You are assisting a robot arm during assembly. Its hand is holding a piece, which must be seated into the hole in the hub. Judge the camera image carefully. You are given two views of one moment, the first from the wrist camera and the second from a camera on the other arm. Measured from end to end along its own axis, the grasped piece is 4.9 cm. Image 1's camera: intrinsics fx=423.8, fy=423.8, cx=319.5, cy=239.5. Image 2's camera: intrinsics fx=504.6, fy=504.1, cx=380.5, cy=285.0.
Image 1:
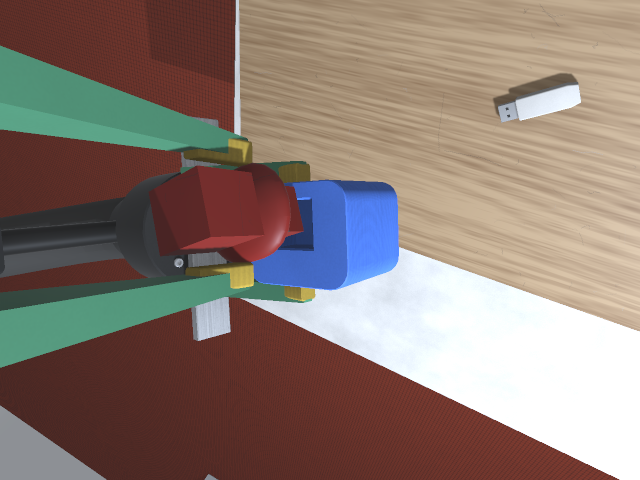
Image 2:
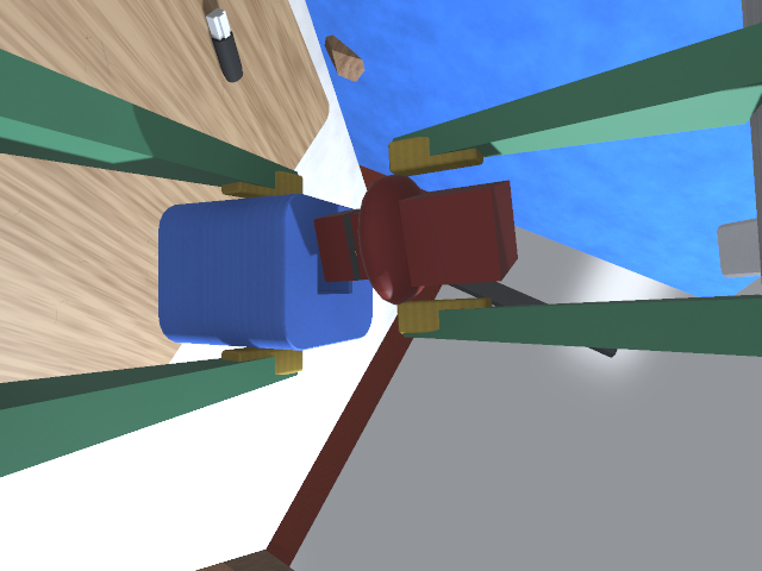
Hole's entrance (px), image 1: [291, 224]
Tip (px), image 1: [283, 215]
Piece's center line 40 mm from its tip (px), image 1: [201, 213]
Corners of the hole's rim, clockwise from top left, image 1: [272, 201], [310, 199], [312, 249], [274, 247]
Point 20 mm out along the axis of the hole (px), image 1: [256, 228]
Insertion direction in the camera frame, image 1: [0.58, -0.09, 0.81]
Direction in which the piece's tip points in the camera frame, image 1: [0.58, -0.03, 0.82]
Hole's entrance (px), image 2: [335, 259]
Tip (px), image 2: [333, 245]
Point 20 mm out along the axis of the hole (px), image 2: [398, 257]
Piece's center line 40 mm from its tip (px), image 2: [471, 230]
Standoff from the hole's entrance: 1 mm
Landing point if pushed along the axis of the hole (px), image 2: [330, 245]
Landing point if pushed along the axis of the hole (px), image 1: [285, 215]
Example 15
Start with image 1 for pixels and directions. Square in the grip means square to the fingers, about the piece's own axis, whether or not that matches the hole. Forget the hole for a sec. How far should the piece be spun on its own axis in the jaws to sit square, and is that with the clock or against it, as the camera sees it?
15 degrees with the clock
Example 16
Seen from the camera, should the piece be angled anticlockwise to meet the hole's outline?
No
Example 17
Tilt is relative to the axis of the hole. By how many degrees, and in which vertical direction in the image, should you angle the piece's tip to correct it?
3° up
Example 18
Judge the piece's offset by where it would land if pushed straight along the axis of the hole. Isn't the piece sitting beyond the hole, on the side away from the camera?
Yes
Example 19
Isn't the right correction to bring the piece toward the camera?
Yes
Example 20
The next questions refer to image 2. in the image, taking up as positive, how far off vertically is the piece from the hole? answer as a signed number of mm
+4 mm
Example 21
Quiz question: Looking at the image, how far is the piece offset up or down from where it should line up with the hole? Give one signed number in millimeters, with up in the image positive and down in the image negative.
+4 mm
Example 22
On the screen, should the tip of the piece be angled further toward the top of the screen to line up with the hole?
Yes
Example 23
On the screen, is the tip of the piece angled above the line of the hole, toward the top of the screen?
No
